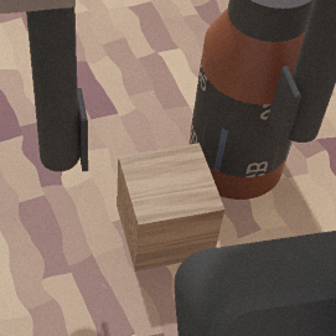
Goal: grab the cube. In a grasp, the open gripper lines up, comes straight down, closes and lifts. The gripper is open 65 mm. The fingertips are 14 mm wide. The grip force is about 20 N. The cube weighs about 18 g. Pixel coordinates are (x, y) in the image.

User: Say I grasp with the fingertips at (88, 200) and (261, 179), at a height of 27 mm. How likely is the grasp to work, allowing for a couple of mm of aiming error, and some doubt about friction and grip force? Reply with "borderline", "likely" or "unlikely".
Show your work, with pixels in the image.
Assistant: Way in: clear.
The fingers overlap it by 5 mm from their tips.
Width at the pads: 31 mm
Once gripped, the pads press on it head-on.
Weight: about 18 g
Center of mass: (167, 207), 0 mm horizontally from the middle of where it's gripped
The pads can hold that.
Answer: likely
